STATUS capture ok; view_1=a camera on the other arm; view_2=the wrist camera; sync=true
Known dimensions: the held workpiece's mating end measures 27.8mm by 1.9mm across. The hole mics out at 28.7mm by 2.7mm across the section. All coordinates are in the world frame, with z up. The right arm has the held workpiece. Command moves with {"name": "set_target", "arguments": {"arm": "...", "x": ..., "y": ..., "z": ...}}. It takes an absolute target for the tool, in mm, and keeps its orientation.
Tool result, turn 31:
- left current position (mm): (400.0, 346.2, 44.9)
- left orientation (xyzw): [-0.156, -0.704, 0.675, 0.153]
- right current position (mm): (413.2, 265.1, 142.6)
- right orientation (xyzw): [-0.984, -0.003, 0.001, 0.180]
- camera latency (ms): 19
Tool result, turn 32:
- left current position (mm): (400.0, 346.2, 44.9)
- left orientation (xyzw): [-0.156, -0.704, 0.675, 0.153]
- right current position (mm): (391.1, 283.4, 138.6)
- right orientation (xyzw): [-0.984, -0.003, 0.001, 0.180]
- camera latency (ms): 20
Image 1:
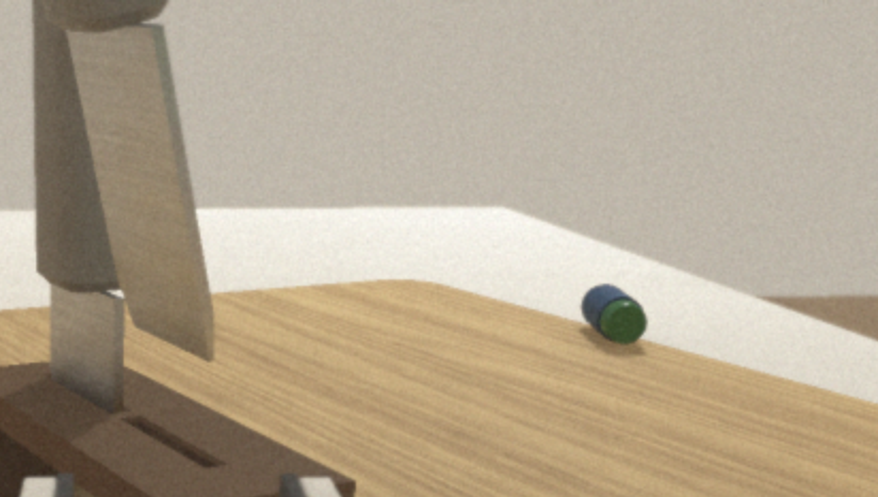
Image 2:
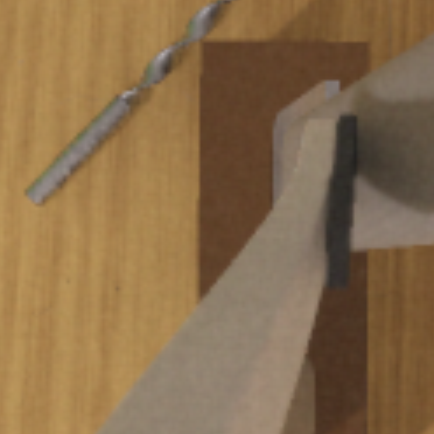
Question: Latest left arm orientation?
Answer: [-0.156, -0.704, 0.675, 0.153]
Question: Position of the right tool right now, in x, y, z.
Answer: (391.1, 283.4, 138.6)
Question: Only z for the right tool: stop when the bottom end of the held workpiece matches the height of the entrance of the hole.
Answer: {"name": "set_target", "arguments": {"arm": "right", "x": 391.1, "y": 283.4, "z": 122.8}}
